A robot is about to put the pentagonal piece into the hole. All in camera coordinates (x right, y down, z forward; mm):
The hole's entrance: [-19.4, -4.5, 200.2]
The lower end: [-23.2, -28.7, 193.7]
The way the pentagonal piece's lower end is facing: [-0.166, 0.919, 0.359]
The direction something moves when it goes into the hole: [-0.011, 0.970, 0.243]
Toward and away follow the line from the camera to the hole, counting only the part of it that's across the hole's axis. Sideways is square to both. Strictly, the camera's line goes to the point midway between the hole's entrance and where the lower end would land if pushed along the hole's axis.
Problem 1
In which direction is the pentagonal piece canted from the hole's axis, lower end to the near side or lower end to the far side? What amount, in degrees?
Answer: Far side, 8°
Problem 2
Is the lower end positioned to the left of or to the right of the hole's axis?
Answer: Left
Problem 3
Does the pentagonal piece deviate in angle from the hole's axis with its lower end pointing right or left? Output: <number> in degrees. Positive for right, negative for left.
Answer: -8
